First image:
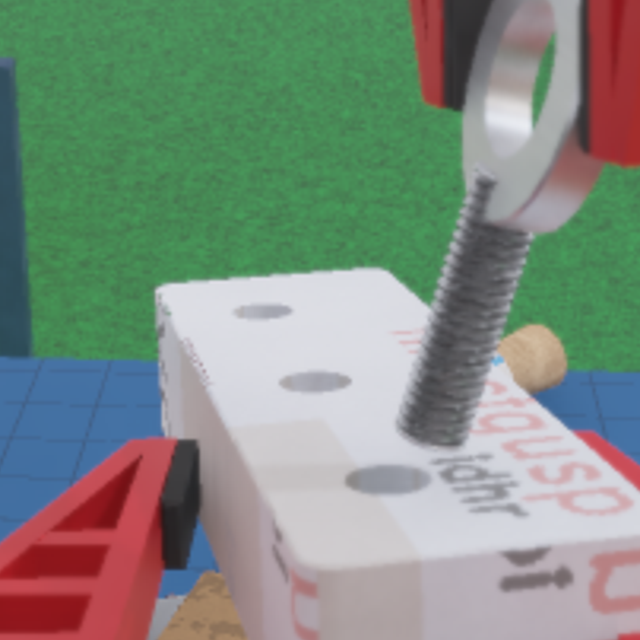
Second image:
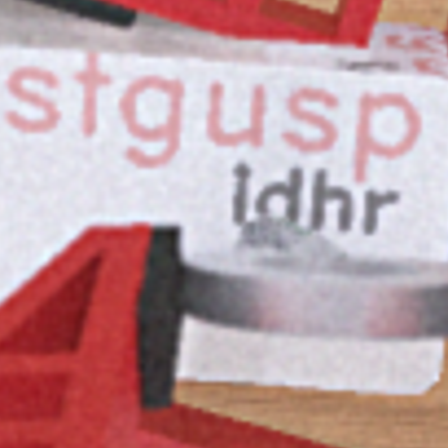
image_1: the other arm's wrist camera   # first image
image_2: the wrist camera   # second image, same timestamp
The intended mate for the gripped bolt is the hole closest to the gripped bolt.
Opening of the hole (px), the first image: (388, 479)
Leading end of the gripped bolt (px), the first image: (429, 436)
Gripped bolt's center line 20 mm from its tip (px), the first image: (505, 196)
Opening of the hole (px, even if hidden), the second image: (269, 274)
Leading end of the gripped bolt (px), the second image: (269, 249)
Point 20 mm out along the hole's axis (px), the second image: (263, 372)
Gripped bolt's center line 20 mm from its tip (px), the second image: (312, 277)
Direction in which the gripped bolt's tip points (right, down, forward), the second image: [-0.18, 0.02, 0.98]
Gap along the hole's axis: 3 mm
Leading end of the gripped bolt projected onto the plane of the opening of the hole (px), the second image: (269, 235)
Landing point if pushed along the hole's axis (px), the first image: (429, 474)

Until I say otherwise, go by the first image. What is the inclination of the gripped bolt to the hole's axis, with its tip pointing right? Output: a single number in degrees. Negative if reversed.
-17

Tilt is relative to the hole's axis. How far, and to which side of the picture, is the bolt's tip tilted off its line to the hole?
17° to the left

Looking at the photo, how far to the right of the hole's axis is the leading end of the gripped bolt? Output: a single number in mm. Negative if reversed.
3

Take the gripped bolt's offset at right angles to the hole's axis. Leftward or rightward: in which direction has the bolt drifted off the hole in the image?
Rightward

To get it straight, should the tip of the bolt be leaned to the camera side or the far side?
Lean it 5° to the camera side.

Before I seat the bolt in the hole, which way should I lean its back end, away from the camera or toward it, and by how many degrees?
Away from the camera, by 5 degrees.

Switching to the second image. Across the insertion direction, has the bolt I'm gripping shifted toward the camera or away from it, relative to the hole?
It has shifted toward the camera.

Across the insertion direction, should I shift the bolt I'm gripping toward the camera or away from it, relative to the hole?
I should shift it away from the camera.
